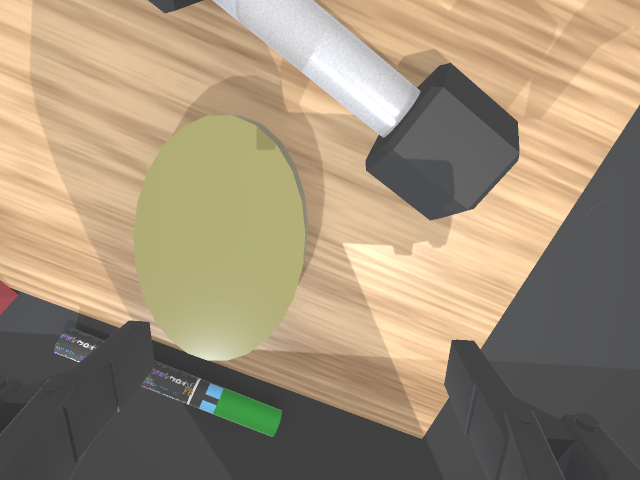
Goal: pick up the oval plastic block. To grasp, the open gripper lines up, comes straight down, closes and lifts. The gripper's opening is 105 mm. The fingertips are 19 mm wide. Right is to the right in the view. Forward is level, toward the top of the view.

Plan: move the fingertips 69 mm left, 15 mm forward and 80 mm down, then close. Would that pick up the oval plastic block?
No

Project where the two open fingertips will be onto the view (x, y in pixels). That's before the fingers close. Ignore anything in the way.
[95, 235] and [282, 245]

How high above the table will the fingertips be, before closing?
3 mm
